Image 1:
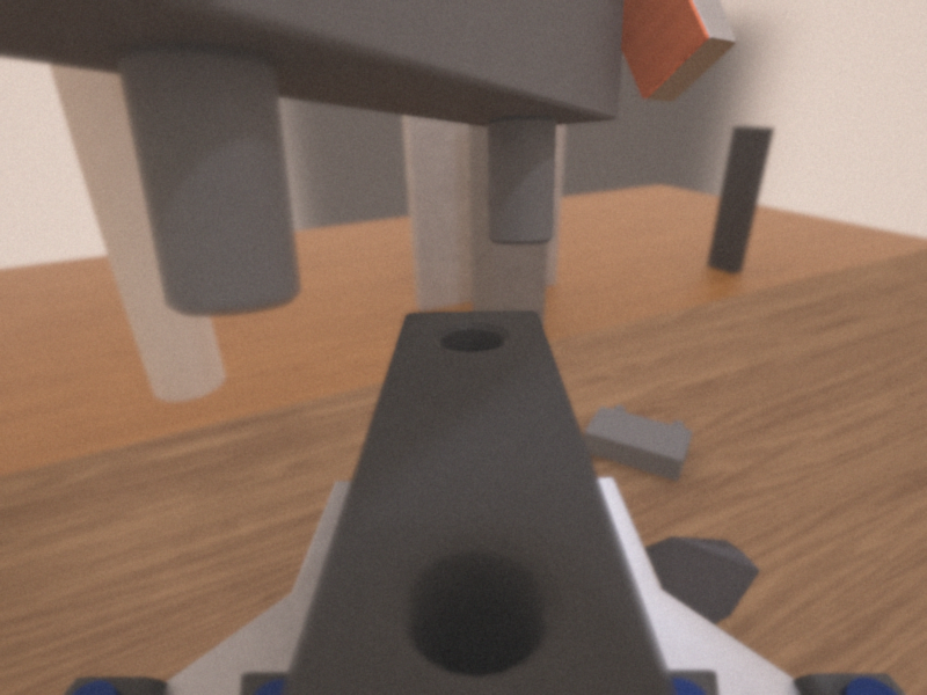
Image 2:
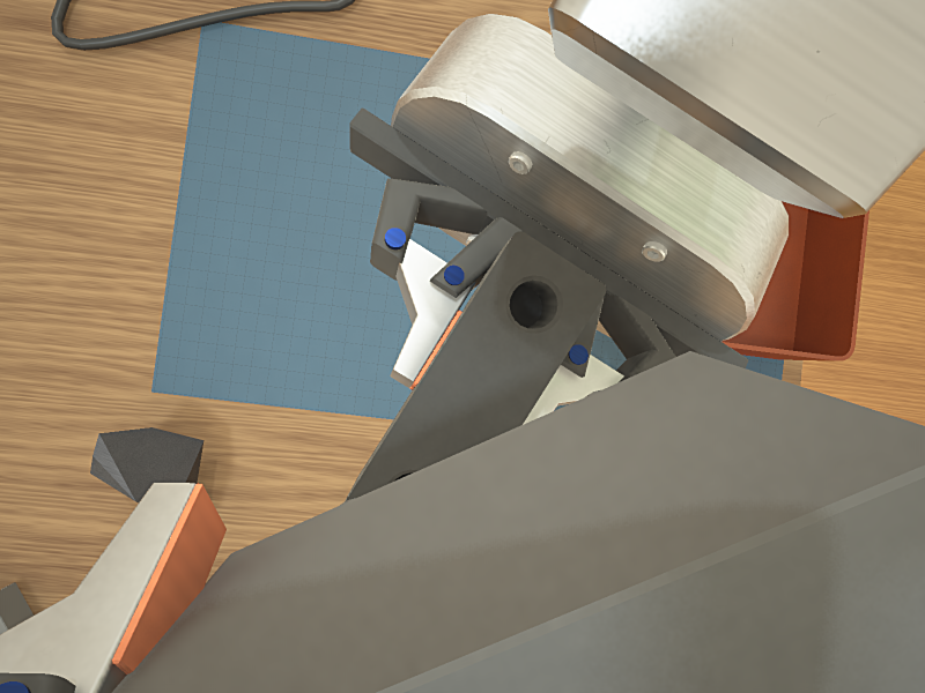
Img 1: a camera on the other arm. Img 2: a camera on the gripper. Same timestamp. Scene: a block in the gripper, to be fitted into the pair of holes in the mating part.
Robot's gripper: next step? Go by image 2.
Swing the block's tail end 3 deg right and 5 deg toward the top of the picture, pivoting on its leading end. Turn it 33 deg counterclockwise, as seen from its tail end. Shift the block 9 mm toward the top of the picture. Then slide it straight in.

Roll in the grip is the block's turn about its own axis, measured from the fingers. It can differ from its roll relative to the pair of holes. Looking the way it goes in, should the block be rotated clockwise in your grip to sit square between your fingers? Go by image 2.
Yes
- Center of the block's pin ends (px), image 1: (423, 263)
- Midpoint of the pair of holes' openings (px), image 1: (473, 417)
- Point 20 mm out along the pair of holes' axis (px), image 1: (470, 219)
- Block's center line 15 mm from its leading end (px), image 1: (416, 108)
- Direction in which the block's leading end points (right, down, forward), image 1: [0.02, 0.95, 0.30]
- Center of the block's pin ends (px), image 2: (479, 469)
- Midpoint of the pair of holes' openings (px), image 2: (473, 401)
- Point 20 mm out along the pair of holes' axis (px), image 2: (482, 420)
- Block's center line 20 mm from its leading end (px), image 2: (483, 527)
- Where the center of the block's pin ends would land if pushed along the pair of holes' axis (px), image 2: (473, 449)
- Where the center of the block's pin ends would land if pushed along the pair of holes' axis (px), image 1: (430, 382)

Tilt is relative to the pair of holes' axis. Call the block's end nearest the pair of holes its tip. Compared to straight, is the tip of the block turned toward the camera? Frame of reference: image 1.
Yes

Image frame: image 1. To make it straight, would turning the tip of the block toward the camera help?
No

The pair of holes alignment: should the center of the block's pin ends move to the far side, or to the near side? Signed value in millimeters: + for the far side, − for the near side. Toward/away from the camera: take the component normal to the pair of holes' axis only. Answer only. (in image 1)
-8

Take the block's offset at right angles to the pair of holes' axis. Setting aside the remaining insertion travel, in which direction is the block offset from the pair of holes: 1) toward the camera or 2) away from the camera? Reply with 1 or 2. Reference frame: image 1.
2
